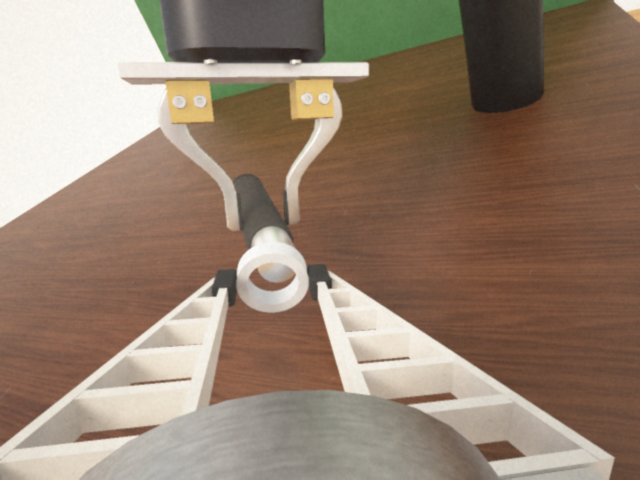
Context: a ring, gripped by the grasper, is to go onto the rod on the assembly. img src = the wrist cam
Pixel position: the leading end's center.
(272, 271)
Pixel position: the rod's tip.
(279, 263)
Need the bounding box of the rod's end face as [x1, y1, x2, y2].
[257, 243, 300, 282]
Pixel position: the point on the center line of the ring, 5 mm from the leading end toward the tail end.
(272, 278)
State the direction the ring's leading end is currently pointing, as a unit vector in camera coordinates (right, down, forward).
[-0.15, -0.48, 0.87]
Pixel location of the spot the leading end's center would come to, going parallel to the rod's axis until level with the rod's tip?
(269, 263)
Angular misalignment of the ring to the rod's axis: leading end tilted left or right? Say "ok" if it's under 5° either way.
right
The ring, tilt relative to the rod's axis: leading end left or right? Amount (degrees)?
right, 10°
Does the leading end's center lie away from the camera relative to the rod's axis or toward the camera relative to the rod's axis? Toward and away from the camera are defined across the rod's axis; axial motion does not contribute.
toward
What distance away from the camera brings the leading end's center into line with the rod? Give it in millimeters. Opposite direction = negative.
1.6
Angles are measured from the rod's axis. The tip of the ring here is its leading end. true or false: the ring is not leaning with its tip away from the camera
true
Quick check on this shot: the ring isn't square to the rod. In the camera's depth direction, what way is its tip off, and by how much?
Toward the camera, 4°
